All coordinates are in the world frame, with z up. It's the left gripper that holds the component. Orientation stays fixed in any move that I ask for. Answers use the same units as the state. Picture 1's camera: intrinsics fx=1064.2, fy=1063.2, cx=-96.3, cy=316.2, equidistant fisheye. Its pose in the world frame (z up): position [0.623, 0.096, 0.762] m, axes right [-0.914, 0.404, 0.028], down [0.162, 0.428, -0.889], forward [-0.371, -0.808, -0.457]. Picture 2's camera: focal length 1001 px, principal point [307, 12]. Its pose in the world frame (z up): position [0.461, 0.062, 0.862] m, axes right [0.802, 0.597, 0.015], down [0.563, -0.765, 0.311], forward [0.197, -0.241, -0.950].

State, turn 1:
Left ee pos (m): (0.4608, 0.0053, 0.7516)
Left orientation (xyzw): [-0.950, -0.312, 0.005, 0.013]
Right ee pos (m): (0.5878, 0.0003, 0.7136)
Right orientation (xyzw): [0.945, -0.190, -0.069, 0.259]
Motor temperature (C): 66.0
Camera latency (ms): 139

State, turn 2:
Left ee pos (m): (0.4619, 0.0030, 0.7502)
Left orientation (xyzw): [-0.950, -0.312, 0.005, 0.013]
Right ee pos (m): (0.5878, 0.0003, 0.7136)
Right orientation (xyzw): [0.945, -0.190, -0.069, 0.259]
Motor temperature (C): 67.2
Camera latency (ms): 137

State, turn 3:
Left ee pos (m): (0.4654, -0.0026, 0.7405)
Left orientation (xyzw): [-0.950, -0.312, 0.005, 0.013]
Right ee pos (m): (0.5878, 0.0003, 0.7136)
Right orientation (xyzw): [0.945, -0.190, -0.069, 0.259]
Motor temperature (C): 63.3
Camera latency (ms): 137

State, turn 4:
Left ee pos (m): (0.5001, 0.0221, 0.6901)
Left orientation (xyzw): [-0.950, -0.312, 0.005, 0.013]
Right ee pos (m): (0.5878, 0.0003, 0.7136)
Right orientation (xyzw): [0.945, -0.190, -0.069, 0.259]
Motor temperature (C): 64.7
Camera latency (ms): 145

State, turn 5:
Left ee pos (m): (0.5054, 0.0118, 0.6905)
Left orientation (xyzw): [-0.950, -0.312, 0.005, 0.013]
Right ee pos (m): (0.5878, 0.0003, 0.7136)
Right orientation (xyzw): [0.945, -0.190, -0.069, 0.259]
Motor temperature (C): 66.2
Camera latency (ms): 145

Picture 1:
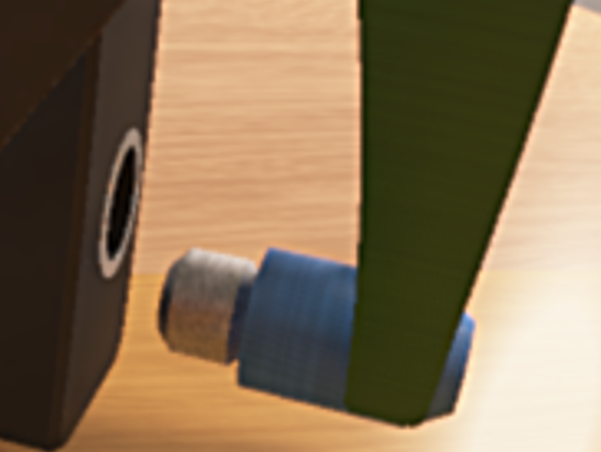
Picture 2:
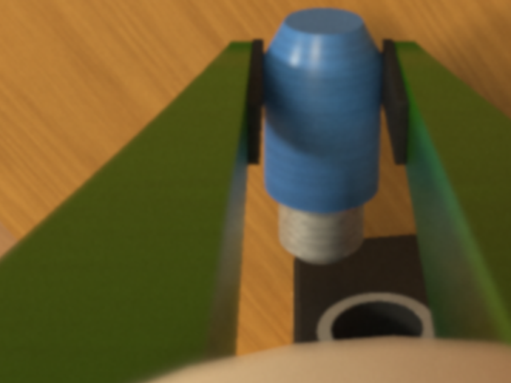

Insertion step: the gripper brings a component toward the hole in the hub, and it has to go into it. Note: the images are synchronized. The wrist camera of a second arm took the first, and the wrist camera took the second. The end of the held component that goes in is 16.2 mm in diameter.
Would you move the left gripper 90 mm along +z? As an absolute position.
(0.5054, 0.0118, 0.7805)
